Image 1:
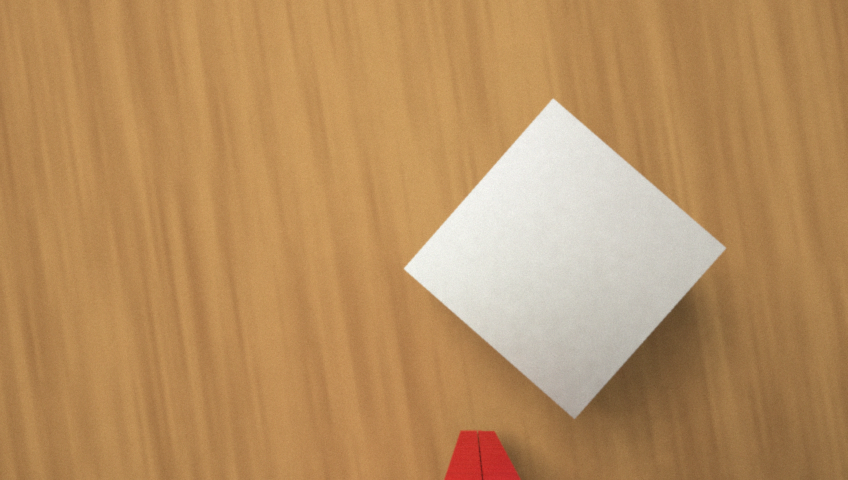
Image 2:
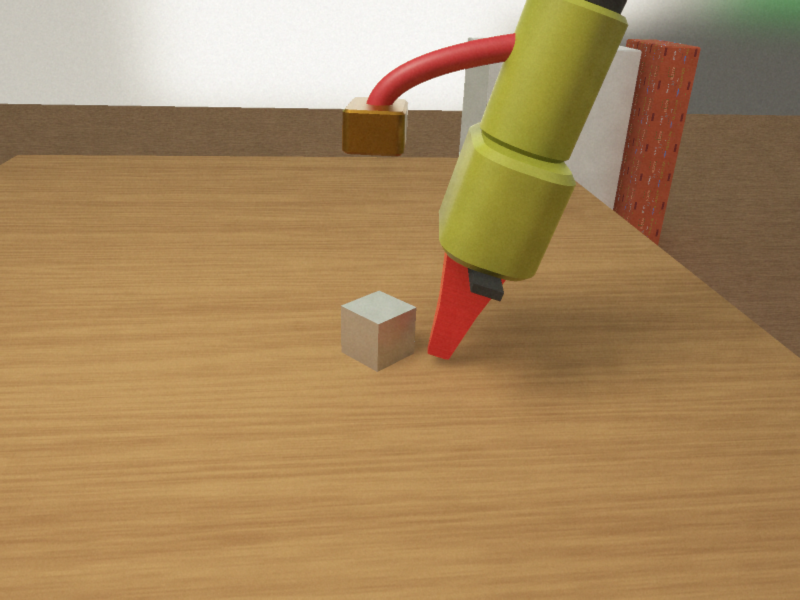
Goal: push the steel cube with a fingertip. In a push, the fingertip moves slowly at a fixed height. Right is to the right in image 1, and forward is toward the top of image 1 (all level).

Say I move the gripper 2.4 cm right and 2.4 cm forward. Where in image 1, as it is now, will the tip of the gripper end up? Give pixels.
[598, 337]

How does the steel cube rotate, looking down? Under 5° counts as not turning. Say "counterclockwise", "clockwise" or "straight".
counterclockwise

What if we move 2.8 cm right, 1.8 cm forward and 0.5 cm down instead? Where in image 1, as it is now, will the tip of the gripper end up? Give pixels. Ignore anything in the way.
[615, 365]

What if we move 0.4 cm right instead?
[499, 461]
